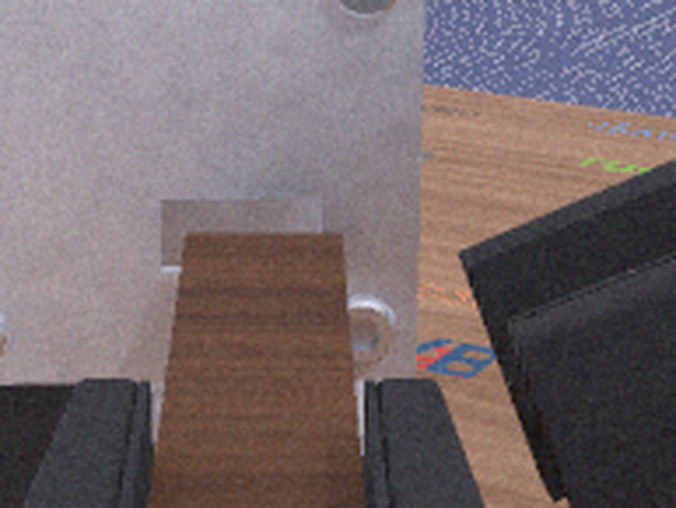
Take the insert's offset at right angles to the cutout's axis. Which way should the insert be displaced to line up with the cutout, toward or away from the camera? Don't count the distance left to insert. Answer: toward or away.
toward

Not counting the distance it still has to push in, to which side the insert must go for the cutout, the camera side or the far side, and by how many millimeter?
To the camera side, 1 mm.

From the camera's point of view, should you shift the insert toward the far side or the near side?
The near side

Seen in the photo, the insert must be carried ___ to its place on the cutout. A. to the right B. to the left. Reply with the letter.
B
